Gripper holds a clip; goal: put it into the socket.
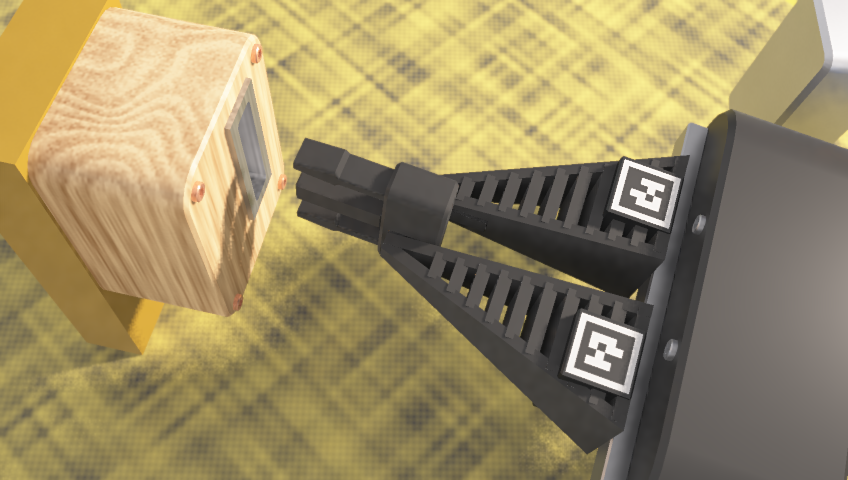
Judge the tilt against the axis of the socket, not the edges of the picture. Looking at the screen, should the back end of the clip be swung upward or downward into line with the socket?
upward
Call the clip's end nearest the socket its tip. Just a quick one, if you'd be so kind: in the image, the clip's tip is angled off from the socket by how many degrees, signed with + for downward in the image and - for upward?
-7.8°
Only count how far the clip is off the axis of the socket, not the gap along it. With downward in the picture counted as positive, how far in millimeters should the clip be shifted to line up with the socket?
-3.8 mm
